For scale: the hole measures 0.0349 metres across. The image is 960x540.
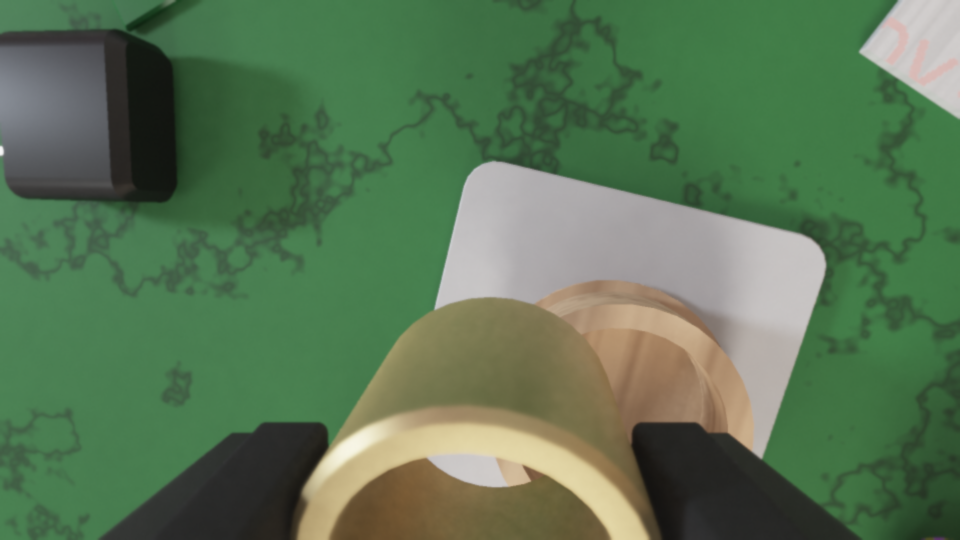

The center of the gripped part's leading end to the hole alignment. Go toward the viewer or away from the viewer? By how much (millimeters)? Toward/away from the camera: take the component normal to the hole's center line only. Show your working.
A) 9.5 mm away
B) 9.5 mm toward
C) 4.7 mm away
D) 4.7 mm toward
Leading end at (492, 408), hole at (618, 430)
Gap along the axis ≈ 12.7 mm
Pushed straight in, it lands at (500, 380)
Its miss has a component of 54.9 px toward the viewer
Scale that way ≈ 5.75 px/mm
Offset = 54.9 / 5.75 = 9.5 mm
So: A
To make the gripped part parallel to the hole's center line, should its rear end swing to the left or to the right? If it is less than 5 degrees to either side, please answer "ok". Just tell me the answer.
ok
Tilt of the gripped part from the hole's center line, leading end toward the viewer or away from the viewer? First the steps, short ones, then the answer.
If it were straight, the gripped part would be seen about 22° from end-on
It's seen about 30° from end-on
Its rear end leans 30 - 22 = 8° away from the viewer, so its leading end points toward the viewer
So: toward
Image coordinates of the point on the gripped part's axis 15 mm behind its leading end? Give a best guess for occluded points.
(484, 474)
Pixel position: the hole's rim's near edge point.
(611, 328)
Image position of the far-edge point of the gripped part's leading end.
(503, 507)
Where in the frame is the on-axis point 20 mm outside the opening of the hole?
(640, 495)
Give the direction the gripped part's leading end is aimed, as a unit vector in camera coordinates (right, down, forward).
[0.09, -0.26, 0.96]
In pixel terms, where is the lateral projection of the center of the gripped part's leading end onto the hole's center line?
(631, 467)
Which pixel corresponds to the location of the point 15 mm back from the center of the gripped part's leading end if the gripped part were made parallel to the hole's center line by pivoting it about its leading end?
(480, 456)
